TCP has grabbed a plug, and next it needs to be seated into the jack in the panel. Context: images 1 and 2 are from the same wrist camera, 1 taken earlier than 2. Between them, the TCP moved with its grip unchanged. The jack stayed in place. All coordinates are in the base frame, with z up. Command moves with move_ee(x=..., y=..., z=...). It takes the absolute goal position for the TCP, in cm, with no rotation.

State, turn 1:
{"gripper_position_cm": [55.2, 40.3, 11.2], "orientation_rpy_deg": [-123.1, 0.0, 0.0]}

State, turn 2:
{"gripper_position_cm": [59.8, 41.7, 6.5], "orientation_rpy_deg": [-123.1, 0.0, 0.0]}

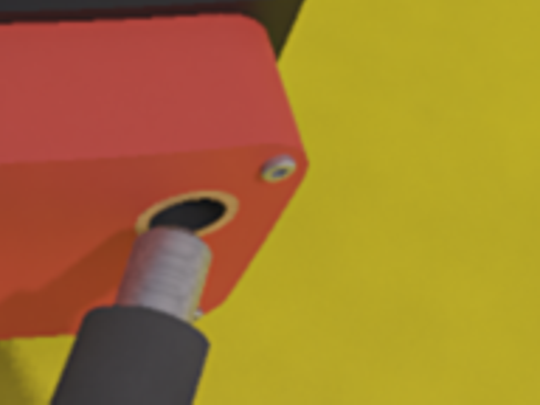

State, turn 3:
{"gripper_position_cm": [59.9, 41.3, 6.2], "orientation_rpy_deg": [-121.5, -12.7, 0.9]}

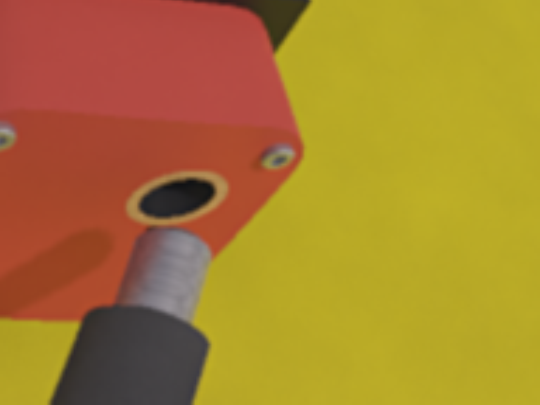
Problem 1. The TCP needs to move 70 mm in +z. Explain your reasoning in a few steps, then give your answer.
Now at [59.9, 41.3, 6.2]
Move by [0.0, 0.0, 7.0]
x: 59.9 + 0.0 = 59.9
y: 41.3 + 0.0 = 41.3
z: 6.2 + 7.0 = 13.2
=> move_ee(x=59.9, y=41.3, z=13.2)
